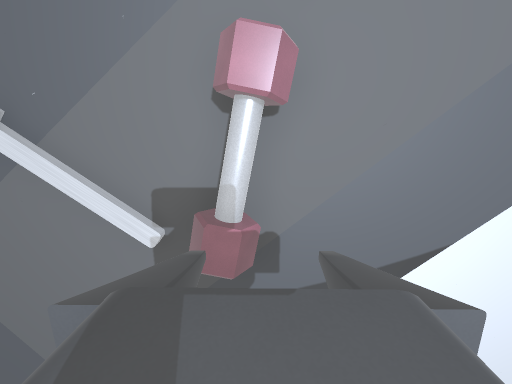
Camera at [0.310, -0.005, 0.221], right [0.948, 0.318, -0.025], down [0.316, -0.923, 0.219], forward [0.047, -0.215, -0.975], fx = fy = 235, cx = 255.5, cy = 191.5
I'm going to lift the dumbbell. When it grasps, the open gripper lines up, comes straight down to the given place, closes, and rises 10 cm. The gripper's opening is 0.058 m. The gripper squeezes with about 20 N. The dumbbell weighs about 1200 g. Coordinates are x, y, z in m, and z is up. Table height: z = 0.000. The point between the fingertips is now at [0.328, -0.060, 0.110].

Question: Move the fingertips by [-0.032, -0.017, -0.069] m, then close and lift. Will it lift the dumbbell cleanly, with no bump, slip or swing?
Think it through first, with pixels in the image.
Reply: Open fingertips: [182, 219] and [253, 220]
Their height above the table: 0.041 m
Way in: clear.
The fingers overlap it by 0.008 m from their tips.
They only catch its edge, so the first finger pushes it aside.
Answer: No.

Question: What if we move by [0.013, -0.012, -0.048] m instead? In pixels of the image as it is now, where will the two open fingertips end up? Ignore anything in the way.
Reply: [234, 242] and [313, 243]

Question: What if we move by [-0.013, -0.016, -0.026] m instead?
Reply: [188, 250] and [279, 251]

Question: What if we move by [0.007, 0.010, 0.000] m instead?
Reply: [223, 241] and [338, 242]

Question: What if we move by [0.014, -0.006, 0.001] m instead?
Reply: [227, 273] and [339, 274]
